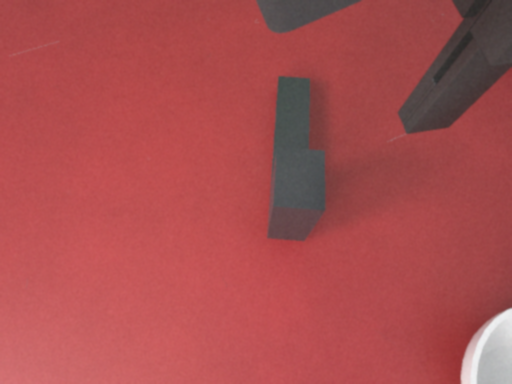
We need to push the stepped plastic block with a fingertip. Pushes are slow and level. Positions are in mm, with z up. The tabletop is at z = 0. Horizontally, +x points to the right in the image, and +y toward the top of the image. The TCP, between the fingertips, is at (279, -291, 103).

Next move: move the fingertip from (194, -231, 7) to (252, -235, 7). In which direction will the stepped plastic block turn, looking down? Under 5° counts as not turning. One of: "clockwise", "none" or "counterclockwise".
clockwise
